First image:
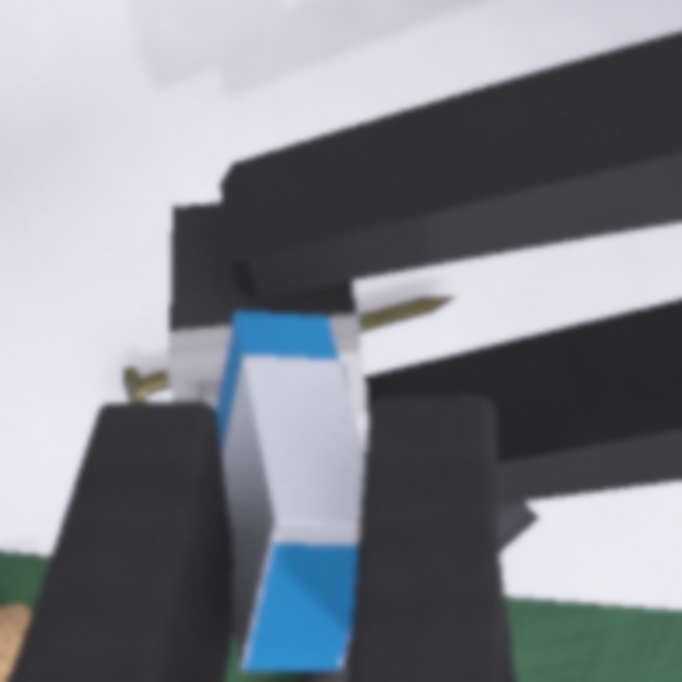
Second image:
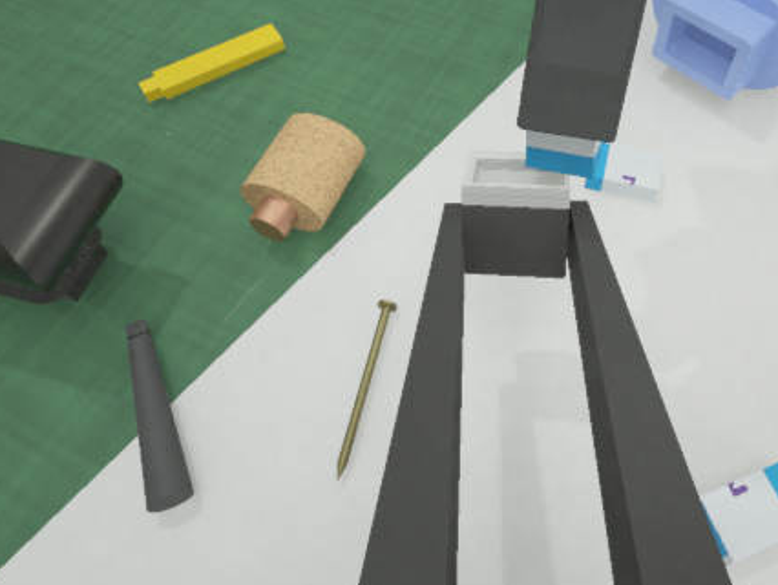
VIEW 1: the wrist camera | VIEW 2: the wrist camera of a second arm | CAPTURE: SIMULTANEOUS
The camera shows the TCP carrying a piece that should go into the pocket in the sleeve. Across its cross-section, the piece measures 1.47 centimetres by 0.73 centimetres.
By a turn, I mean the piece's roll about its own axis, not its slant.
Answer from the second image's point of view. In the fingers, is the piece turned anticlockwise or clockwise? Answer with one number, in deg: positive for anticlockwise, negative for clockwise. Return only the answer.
-15
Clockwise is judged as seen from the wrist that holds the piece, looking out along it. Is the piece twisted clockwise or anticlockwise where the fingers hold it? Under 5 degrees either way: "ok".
clockwise
